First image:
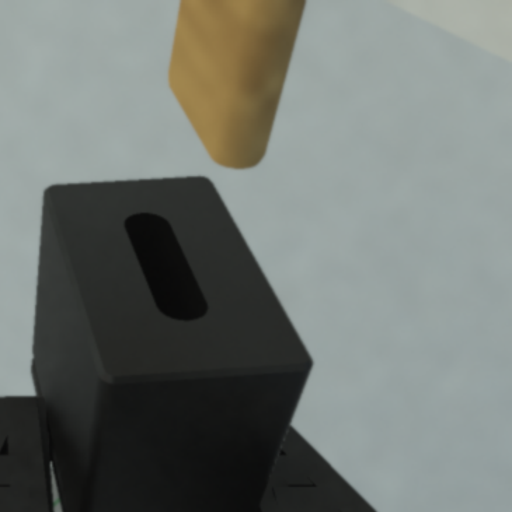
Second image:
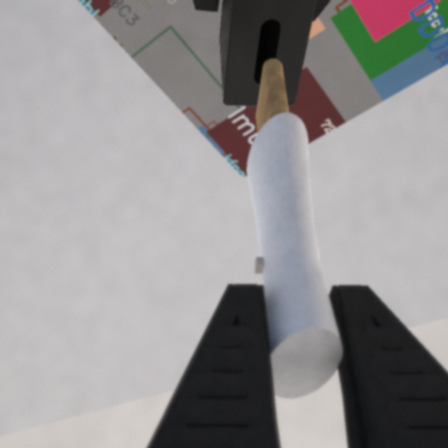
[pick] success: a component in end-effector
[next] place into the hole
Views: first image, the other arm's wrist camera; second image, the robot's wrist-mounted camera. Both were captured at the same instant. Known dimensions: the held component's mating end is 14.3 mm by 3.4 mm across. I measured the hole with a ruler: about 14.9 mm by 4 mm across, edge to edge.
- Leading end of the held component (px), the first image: [211, 119]
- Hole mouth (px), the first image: [163, 262]
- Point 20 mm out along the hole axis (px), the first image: [213, 9]
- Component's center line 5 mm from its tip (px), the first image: [227, 47]
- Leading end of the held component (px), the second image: [268, 90]
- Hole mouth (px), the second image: [266, 53]
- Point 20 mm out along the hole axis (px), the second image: [275, 121]
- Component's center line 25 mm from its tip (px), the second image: [280, 188]
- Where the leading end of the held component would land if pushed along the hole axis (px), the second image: [263, 47]
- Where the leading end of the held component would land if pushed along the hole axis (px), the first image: [179, 271]

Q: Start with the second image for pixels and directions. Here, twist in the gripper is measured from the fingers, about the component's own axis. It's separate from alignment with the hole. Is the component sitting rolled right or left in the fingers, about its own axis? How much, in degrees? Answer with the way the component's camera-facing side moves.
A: 0°

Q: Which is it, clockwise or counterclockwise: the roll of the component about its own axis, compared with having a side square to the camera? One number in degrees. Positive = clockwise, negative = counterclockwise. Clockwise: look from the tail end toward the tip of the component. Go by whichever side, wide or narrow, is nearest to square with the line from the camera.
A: 13

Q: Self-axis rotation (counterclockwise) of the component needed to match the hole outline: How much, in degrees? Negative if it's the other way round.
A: 0

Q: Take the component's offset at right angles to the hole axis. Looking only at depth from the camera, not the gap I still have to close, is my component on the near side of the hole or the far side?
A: It's on the near side.

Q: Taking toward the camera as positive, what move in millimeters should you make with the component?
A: -1.5 mm
